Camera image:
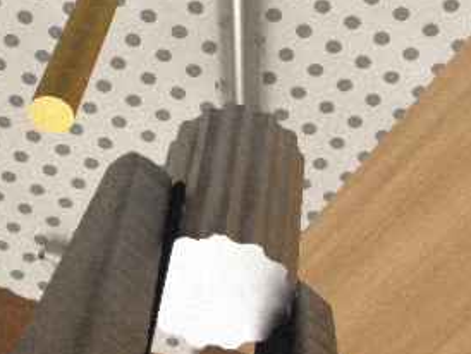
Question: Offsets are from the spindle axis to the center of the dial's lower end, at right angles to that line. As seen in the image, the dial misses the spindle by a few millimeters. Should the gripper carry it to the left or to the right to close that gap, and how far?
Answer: To the left, 24 mm
